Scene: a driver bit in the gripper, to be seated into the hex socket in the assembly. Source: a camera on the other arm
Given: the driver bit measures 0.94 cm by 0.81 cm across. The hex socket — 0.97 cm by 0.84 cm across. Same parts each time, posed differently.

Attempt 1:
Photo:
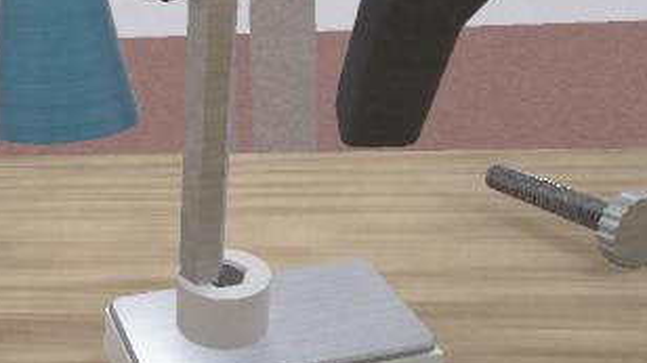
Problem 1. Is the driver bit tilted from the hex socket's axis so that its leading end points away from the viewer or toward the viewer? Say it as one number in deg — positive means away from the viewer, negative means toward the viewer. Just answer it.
5.1
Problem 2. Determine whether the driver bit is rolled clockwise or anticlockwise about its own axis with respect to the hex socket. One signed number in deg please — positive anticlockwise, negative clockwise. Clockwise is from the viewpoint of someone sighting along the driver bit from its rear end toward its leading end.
-0.2
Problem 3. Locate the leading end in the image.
(200, 273)
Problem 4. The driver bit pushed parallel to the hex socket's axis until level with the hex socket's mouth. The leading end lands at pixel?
(200, 276)

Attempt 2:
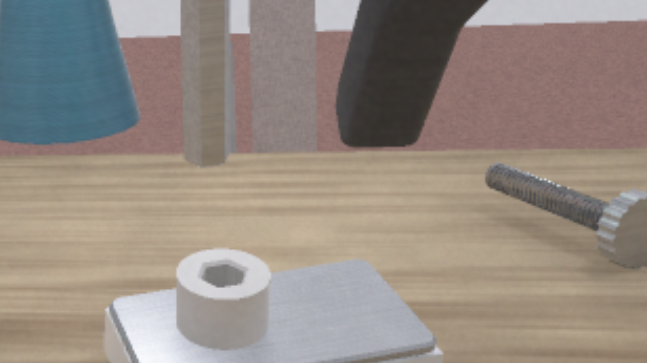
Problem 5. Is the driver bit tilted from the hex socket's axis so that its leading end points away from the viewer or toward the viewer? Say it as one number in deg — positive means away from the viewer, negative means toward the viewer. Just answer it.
1.7
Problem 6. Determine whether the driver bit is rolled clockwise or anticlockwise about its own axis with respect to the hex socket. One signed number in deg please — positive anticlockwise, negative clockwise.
-1.9
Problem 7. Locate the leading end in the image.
(206, 158)
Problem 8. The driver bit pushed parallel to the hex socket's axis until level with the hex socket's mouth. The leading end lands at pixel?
(205, 272)

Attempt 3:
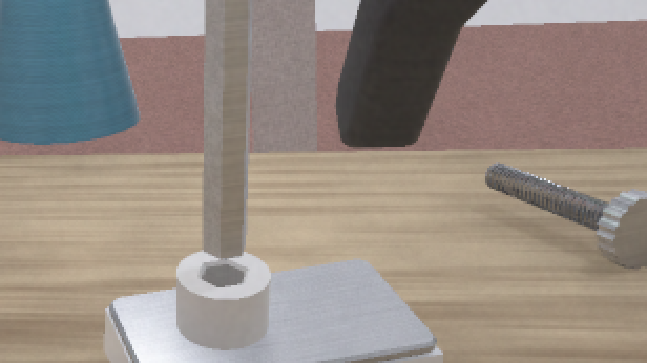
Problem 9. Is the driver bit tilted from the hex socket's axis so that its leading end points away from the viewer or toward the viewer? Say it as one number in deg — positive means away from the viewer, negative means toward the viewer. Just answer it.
-0.1
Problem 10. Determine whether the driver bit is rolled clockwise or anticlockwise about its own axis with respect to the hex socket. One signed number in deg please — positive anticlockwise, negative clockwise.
0.0
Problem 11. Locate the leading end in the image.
(224, 249)
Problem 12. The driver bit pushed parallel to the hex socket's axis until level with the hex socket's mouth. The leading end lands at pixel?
(223, 273)

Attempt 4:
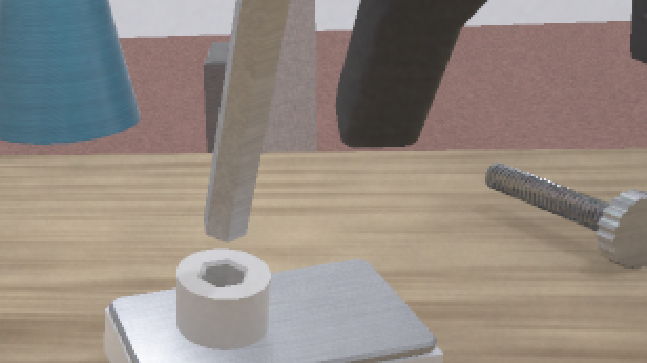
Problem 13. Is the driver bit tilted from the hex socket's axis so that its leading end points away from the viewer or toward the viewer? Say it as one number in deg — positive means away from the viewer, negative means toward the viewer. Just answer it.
14.6
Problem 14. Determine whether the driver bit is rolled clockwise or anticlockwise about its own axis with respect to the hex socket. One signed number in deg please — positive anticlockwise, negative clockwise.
17.4
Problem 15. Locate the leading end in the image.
(224, 228)
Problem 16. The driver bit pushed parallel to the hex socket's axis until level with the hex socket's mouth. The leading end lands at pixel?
(223, 273)

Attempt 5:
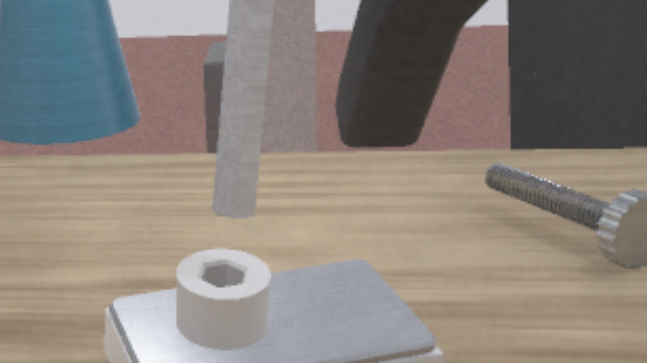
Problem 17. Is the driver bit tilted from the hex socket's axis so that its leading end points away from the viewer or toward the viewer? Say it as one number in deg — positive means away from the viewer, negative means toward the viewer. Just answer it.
-16.5
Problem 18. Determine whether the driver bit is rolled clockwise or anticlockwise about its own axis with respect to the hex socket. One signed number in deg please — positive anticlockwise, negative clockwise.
16.3
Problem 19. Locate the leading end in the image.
(233, 214)
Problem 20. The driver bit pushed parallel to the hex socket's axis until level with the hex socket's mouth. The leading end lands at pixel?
(231, 261)

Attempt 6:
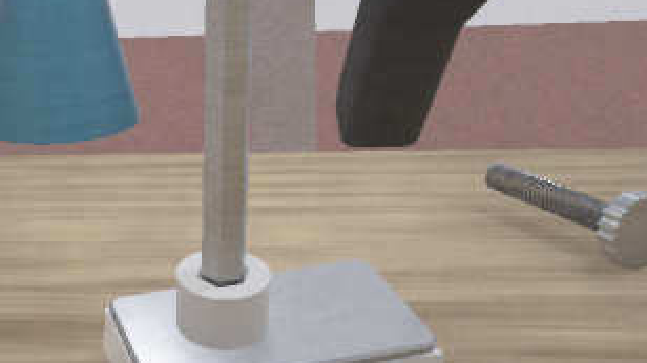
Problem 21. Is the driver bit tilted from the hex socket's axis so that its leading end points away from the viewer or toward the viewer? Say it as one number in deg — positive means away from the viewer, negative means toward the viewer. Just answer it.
0.0
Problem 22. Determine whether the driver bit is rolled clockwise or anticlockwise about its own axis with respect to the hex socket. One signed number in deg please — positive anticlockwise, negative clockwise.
0.0
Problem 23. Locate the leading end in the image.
(223, 272)
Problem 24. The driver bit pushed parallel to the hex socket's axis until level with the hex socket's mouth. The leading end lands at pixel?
(223, 273)

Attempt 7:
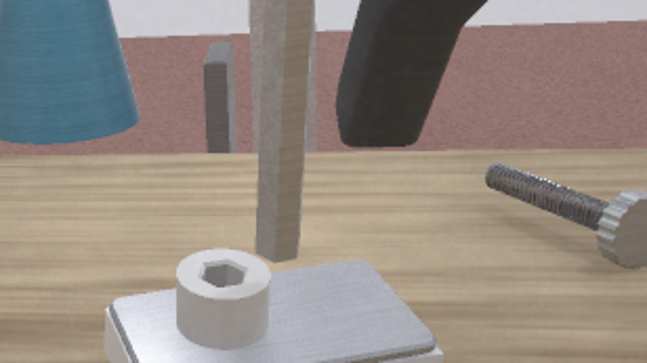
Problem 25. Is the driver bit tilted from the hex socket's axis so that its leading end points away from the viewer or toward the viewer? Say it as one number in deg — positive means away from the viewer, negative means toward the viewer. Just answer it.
6.6
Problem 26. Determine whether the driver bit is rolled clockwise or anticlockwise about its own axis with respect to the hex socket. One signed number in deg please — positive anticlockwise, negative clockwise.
0.9
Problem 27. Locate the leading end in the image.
(277, 250)
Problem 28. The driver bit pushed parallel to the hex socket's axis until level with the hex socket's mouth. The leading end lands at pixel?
(275, 288)

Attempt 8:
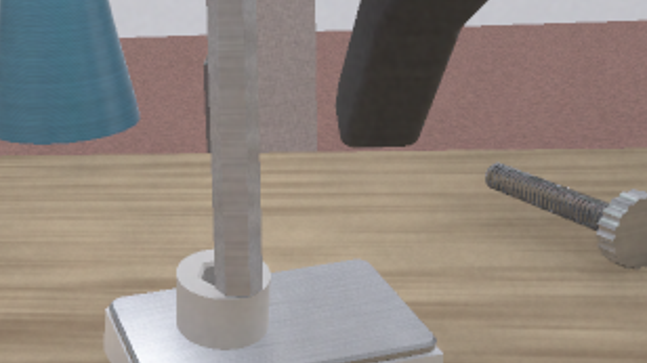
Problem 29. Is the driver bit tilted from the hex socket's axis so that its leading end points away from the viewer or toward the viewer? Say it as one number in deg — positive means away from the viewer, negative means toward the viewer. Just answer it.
-14.0
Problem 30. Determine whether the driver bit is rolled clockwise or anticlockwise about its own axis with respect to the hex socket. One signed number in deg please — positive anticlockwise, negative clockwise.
-23.2
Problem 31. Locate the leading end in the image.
(239, 291)
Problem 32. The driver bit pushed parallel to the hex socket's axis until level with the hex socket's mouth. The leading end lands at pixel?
(238, 296)
